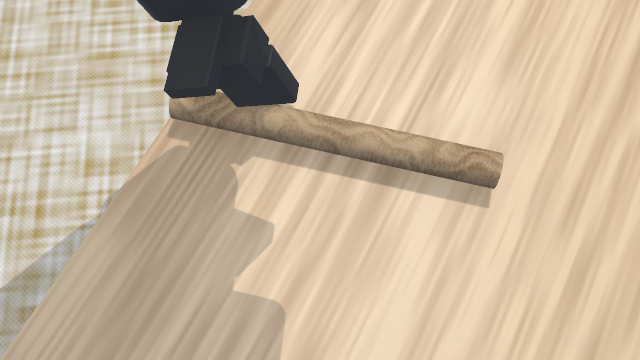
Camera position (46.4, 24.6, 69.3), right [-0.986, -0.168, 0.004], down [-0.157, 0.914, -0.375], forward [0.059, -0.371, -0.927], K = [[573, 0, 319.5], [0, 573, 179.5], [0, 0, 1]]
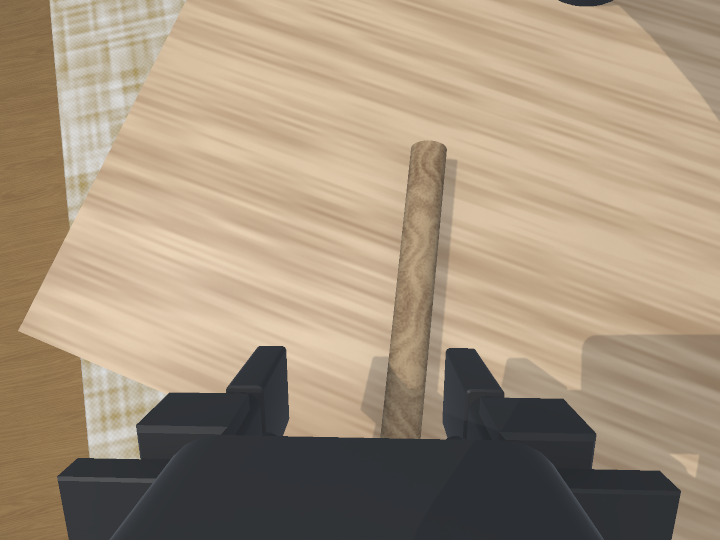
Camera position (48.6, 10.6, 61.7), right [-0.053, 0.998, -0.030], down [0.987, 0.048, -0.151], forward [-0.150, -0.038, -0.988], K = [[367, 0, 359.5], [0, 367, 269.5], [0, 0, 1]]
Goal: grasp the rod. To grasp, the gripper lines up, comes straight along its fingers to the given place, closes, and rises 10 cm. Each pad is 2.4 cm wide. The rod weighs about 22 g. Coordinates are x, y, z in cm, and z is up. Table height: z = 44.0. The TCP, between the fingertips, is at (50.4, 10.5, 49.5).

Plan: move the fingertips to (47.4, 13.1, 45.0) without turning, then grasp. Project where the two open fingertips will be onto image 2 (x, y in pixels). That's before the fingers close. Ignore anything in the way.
(372, 303) and (483, 304)

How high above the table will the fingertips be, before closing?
1.0 cm

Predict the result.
It's held firmly, and lifts cleanly.

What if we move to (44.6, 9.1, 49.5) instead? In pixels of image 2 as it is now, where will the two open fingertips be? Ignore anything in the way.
(263, 207) and (407, 207)

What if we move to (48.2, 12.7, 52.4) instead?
(355, 313) and (556, 315)

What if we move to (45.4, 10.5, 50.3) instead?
(295, 228) and (451, 228)

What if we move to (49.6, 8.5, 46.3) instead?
(259, 347) and (379, 348)
